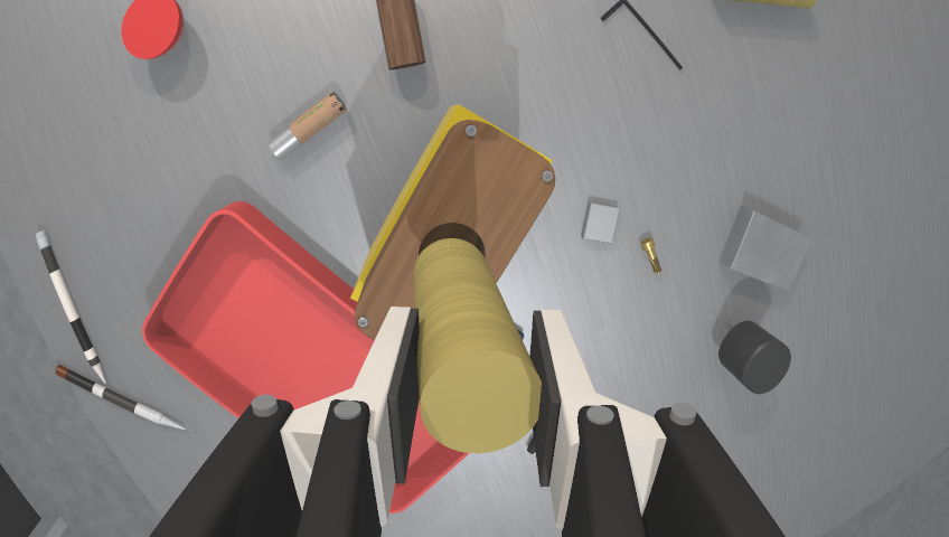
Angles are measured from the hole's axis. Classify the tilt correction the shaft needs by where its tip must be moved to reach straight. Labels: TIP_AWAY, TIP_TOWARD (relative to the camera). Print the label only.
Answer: TIP_AWAY
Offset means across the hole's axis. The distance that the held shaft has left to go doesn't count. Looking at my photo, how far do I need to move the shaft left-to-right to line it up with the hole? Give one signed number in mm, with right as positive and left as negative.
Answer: +1.6 mm
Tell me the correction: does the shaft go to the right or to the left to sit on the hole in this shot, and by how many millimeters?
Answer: To the right, 1.6 millimeters
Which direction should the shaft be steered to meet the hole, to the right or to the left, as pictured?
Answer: It should be steered to the right.
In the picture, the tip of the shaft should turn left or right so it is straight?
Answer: right
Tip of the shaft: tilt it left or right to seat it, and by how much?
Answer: Right by 2°
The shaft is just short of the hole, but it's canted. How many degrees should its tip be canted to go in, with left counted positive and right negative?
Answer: -2°
